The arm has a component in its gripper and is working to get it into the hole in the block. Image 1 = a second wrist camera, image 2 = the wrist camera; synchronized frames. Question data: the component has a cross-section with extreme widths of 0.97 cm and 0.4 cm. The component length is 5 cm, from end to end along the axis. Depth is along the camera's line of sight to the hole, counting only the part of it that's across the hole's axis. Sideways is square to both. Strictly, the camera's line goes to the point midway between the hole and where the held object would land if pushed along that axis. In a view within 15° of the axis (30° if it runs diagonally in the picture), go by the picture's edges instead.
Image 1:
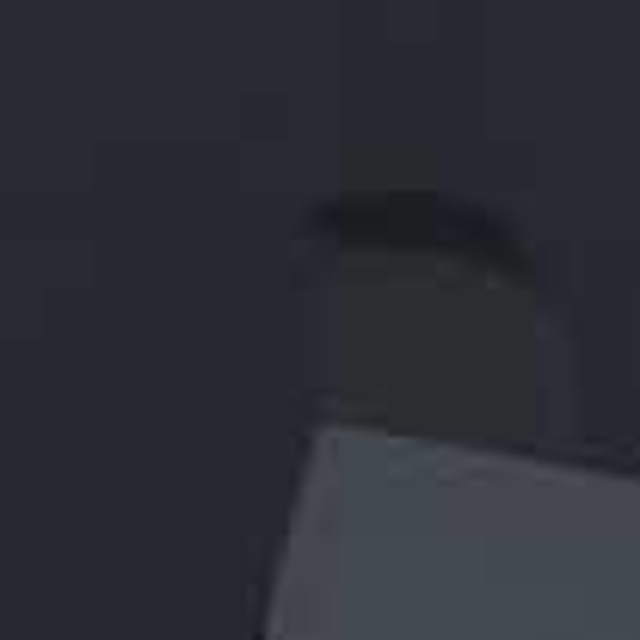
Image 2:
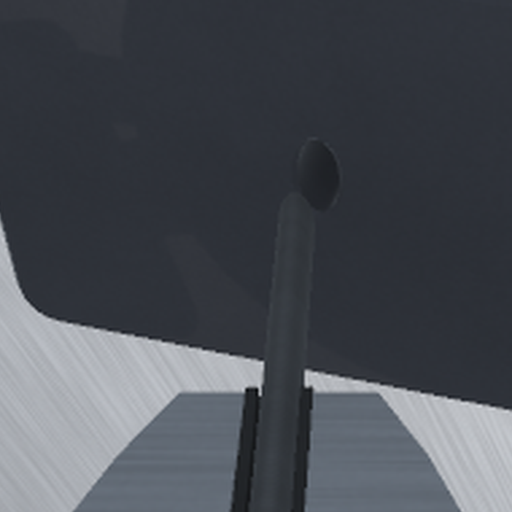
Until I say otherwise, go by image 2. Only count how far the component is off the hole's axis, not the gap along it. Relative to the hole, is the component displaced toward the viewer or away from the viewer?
Away from the viewer
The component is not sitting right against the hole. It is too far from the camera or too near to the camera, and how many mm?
Too far from the camera, by 0.8 mm.
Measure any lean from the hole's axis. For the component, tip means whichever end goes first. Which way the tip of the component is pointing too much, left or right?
It points too much to the left.
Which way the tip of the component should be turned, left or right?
It should be turned to the right.
